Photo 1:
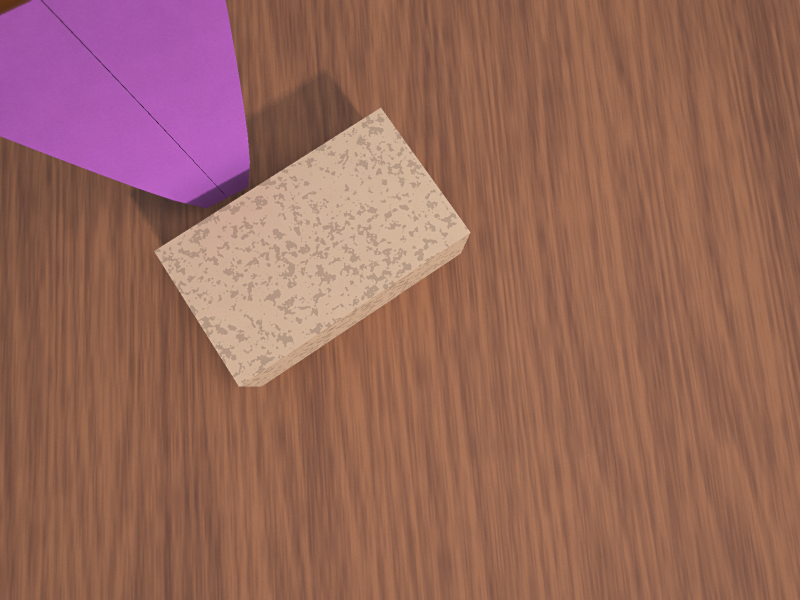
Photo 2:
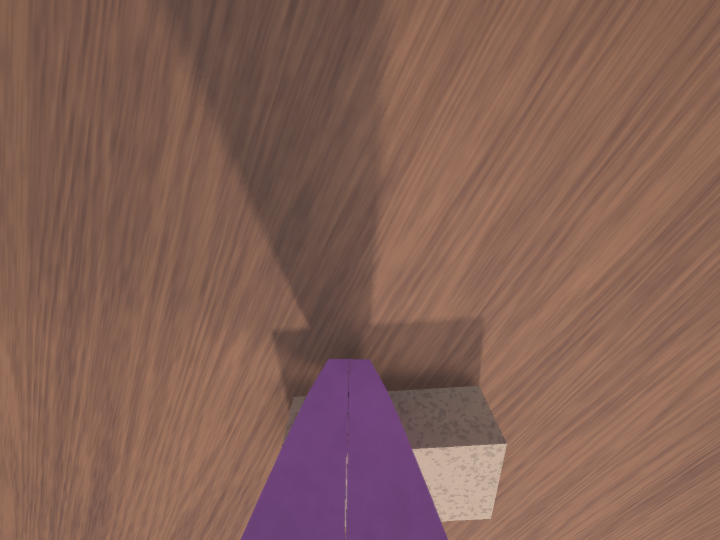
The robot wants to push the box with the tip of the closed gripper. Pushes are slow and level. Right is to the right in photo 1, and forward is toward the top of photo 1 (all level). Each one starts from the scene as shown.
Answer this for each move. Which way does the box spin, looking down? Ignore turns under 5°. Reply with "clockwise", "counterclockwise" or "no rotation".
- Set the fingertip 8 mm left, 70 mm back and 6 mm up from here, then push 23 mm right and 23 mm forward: no rotation
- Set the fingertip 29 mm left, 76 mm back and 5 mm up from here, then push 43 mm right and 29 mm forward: no rotation
